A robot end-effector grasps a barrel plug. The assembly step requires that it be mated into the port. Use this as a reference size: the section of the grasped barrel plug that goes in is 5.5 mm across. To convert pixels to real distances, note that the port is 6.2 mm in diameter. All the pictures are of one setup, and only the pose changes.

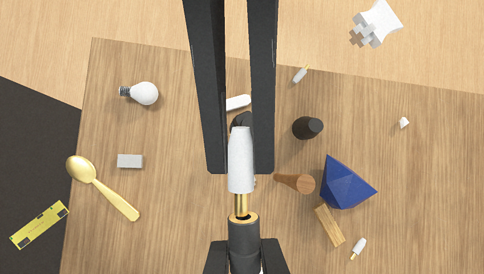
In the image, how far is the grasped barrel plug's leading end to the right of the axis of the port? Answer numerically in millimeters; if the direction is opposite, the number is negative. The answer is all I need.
-1
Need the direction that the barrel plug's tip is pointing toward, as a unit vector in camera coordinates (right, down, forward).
[0.00, 0.99, 0.16]

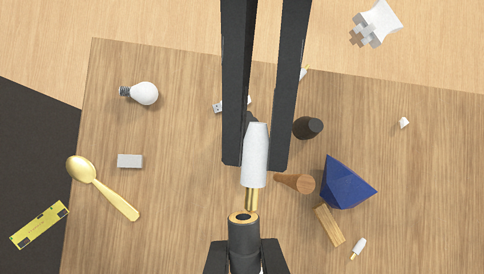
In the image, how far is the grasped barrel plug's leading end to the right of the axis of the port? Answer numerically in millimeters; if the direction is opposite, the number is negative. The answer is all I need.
3
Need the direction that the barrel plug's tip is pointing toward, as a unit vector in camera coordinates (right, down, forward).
[-0.08, 0.98, 0.16]

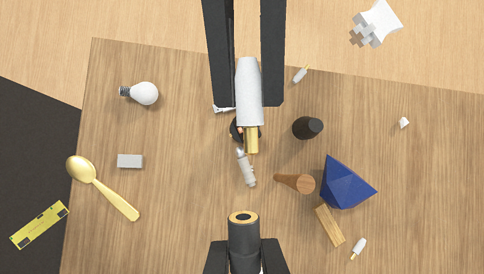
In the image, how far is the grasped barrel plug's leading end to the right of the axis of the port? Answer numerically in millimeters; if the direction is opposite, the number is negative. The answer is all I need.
4
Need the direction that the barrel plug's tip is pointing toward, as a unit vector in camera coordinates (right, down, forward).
[0.04, 0.99, 0.11]

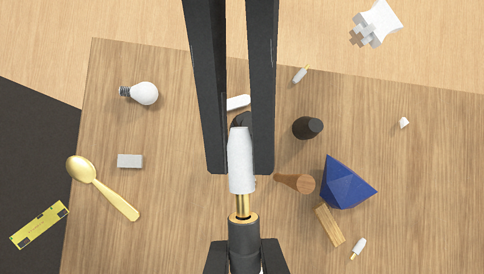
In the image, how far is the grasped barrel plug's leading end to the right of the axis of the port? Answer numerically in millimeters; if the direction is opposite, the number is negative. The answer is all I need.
0
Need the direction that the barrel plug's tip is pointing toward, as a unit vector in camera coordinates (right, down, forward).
[0.04, 0.99, 0.15]

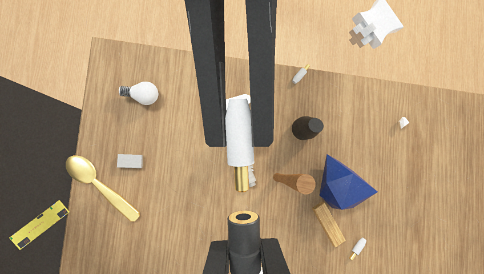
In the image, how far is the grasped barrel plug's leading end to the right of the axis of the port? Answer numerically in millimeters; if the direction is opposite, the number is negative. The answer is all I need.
0
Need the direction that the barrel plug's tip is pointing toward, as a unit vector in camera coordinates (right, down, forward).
[0.04, 0.99, 0.15]

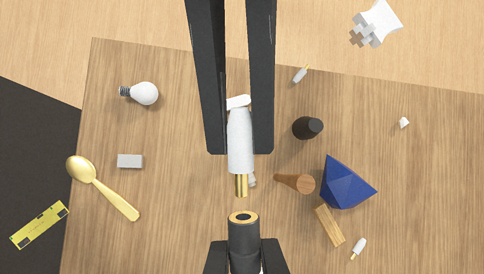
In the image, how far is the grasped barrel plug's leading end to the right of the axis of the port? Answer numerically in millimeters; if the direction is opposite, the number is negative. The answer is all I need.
0
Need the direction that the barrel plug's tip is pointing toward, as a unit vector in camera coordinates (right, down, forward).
[0.02, 0.98, 0.18]

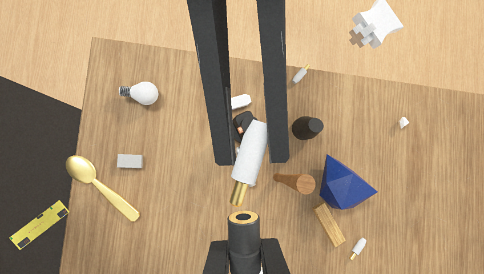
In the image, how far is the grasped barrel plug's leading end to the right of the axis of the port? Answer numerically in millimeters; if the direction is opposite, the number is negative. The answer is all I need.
-3
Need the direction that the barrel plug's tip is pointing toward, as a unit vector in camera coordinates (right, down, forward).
[-0.30, 0.95, 0.08]

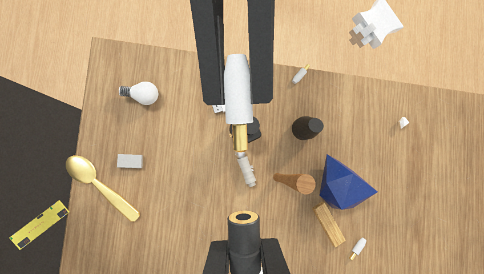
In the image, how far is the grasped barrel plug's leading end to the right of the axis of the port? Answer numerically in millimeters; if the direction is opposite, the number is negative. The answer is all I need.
0
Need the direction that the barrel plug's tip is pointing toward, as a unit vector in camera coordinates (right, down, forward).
[0.04, 0.99, 0.15]
